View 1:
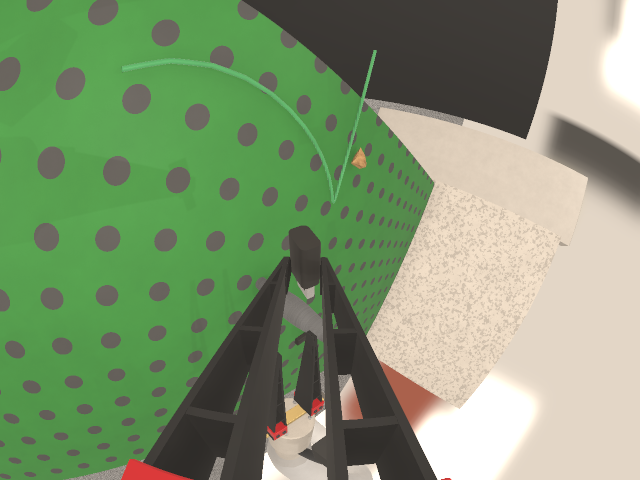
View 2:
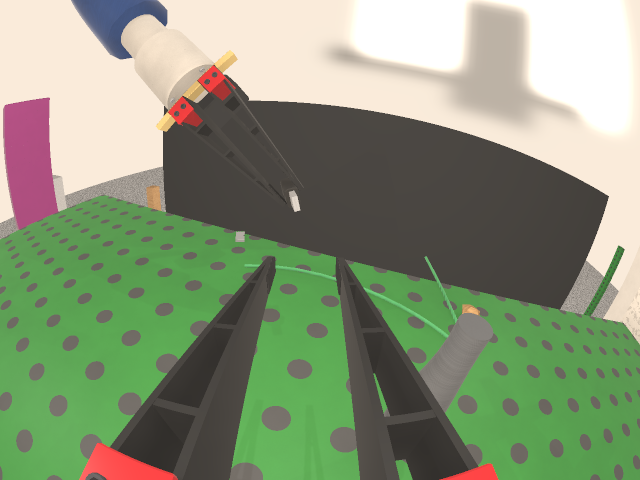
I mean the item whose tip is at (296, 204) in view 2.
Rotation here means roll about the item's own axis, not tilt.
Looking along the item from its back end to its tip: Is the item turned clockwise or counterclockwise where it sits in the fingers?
counterclockwise

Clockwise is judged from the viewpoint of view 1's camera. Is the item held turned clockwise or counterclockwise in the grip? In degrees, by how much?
counterclockwise, 29°
